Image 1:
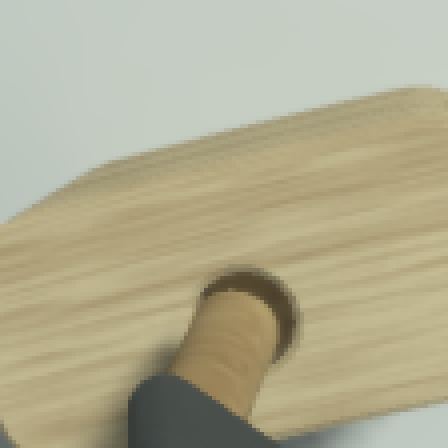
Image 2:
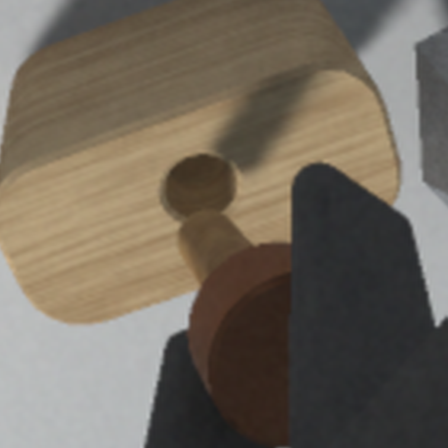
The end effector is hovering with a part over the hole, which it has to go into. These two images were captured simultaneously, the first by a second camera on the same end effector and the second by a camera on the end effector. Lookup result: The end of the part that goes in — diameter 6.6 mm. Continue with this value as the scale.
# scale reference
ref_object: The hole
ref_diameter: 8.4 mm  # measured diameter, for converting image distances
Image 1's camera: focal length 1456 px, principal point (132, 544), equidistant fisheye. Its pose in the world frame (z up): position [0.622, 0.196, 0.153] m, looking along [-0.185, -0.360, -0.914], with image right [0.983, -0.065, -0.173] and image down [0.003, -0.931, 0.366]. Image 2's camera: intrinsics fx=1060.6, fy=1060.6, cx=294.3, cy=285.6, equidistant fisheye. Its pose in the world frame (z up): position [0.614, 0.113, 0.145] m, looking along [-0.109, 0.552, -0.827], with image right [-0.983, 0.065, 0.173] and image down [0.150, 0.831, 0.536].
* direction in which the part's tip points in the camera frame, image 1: [0.26, -0.59, 0.76]
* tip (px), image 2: (206, 239)
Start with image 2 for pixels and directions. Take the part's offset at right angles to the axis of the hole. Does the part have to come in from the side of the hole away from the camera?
Yes
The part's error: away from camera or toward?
Away from the camera.
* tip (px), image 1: (235, 329)
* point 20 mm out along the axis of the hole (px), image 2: (221, 283)
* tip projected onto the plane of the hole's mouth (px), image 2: (199, 202)
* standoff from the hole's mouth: 8.5 mm
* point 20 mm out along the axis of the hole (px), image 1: (212, 390)
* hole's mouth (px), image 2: (201, 189)
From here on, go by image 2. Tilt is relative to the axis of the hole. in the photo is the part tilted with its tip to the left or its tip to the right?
left
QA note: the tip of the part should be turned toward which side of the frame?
Right
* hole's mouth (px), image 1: (242, 324)
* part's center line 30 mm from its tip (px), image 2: (275, 328)
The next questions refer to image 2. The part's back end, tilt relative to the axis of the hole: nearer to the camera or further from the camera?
nearer
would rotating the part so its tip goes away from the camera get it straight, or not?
no
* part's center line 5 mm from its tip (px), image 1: (221, 362)
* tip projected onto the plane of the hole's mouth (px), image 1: (247, 305)
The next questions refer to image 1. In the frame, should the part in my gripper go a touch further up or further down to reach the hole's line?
down
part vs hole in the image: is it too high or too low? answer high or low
high
